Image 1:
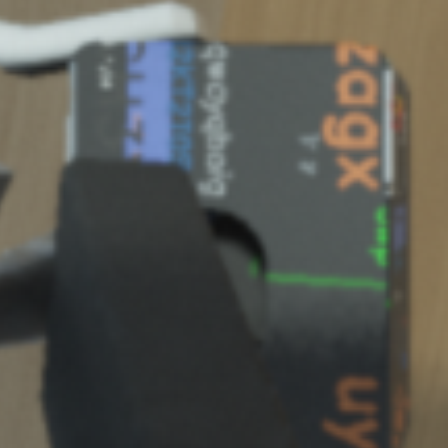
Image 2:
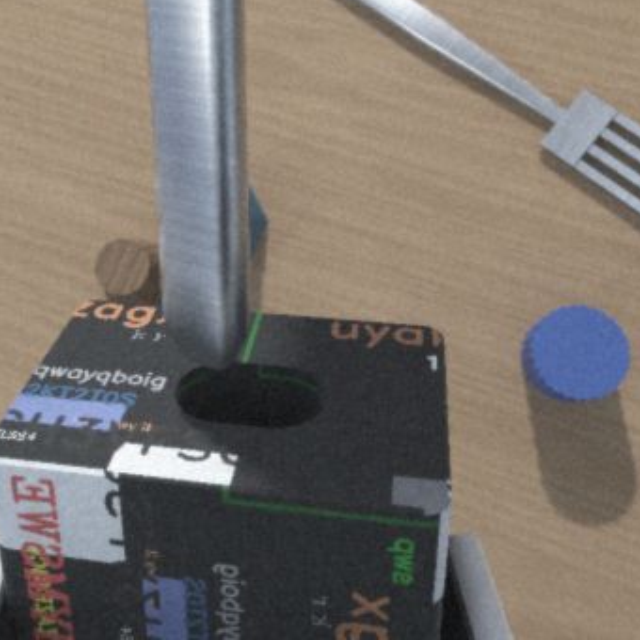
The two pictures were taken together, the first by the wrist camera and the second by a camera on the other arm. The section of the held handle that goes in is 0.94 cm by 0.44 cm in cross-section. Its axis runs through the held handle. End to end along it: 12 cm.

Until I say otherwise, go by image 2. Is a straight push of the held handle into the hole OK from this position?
Not yet. Turn the held handle 24° counterclockwise, as seen from its tail end. Move the held handle 4.2 mm right and 2.8 mm away from the camera. Then guide it straight in.
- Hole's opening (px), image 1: (210, 289)
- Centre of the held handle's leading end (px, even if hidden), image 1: (162, 254)
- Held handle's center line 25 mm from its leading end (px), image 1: (116, 267)
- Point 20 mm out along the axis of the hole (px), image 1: (178, 303)
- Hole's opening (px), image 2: (249, 392)
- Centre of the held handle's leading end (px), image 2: (207, 357)
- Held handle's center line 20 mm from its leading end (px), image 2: (200, 166)
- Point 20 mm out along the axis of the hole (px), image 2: (246, 218)
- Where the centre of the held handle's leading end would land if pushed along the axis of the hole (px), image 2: (209, 411)
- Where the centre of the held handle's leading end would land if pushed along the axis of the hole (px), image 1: (172, 251)
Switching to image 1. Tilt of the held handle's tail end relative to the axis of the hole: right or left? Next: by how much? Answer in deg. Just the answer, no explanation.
1° right
